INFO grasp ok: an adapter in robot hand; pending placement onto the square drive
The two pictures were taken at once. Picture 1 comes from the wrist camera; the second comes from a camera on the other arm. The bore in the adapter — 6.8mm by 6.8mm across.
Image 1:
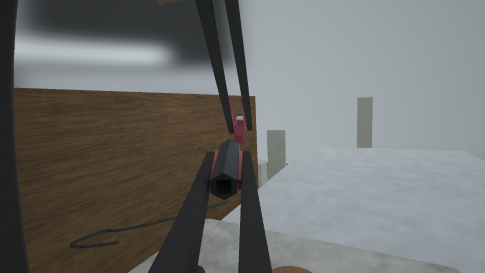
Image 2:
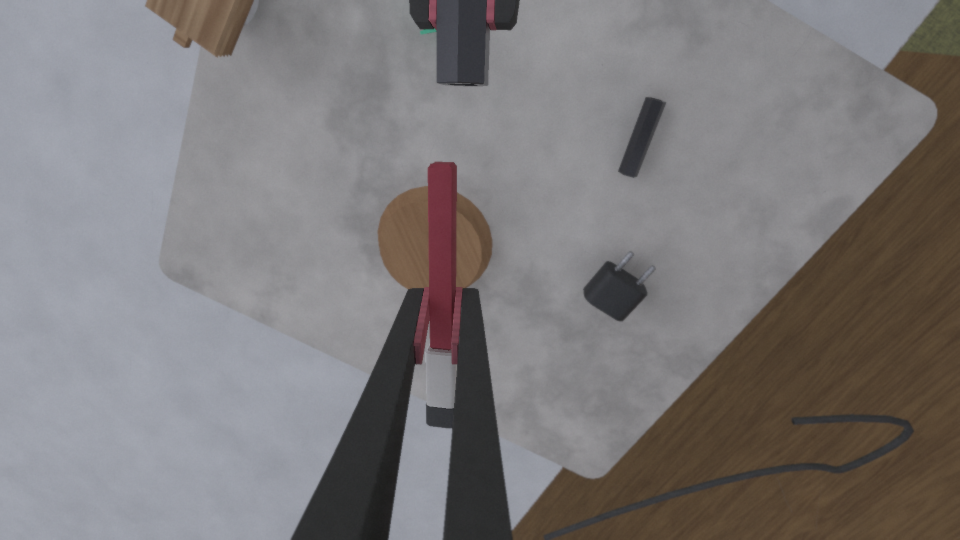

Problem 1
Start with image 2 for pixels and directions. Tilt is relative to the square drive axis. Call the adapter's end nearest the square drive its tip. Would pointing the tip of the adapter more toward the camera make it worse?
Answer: Yes
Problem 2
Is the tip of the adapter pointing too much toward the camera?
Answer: Yes
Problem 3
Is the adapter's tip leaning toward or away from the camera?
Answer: It's leaning toward the camera.
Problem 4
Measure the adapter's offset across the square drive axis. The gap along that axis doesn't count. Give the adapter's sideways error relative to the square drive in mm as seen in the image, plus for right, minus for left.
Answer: +5 mm
